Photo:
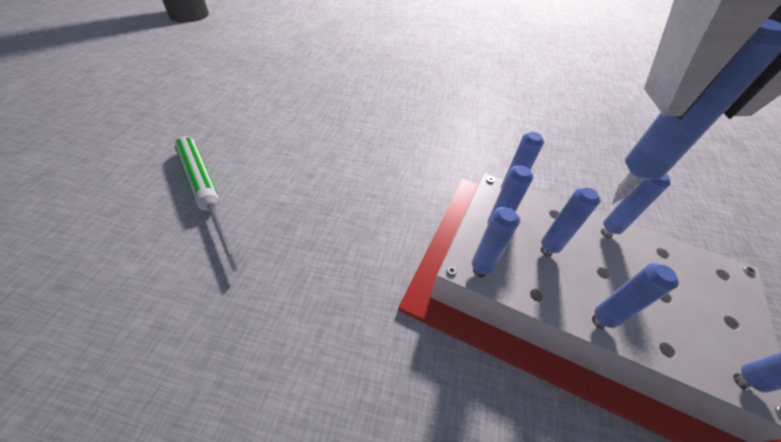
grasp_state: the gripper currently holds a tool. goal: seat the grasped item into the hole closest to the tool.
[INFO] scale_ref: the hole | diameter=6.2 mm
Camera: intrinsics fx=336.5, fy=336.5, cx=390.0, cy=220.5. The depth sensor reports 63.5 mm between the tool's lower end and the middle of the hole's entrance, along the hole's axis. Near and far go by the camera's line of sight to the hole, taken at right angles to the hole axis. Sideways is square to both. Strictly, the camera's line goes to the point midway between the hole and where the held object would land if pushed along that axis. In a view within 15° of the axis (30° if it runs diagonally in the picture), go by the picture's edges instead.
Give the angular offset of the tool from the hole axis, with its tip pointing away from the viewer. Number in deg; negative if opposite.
0
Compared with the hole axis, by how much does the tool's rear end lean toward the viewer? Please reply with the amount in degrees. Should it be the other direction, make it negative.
0
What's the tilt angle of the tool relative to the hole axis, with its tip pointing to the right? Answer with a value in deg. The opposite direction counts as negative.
0
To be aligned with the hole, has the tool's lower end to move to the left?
No
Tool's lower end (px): [613, 203]
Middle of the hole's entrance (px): [536, 295]
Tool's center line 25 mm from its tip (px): [668, 138]
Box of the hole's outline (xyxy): [530, 289, 543, 301]
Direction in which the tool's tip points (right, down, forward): [-0.05, 0.63, 0.78]
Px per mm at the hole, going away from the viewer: 1.8
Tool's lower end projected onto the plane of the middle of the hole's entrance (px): [535, 295]
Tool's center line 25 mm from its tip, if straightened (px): [668, 138]
